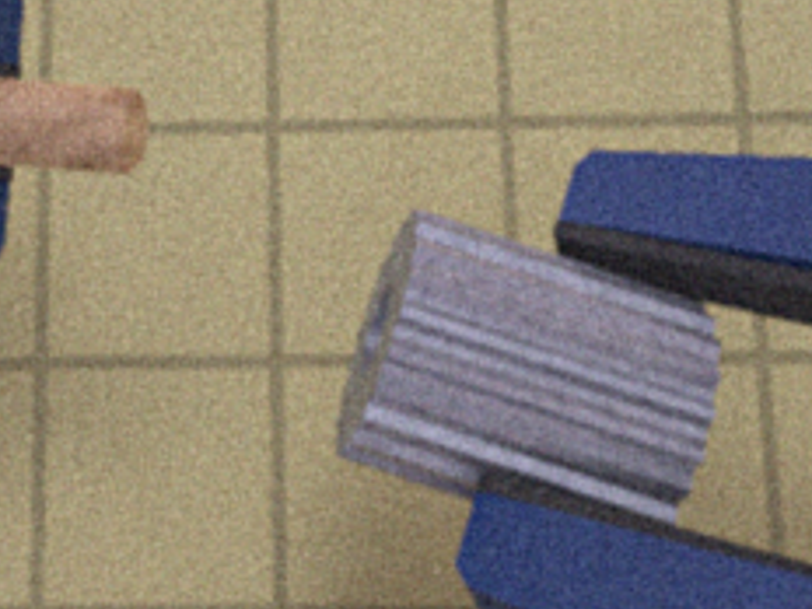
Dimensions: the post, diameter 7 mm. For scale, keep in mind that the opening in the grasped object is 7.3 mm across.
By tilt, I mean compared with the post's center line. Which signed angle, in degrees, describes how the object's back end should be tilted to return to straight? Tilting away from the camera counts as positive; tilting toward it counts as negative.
-17.0°
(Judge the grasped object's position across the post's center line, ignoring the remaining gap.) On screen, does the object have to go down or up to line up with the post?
Up
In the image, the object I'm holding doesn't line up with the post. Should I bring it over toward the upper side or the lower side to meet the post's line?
upper
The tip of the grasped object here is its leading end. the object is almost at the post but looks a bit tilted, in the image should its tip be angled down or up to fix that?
its tip should be angled down.
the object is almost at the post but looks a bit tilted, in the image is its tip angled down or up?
its tip is angled up.
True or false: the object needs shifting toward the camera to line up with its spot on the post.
True
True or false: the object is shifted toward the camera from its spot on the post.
False
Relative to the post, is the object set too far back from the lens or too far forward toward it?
Too far back from the lens, 6 mm.
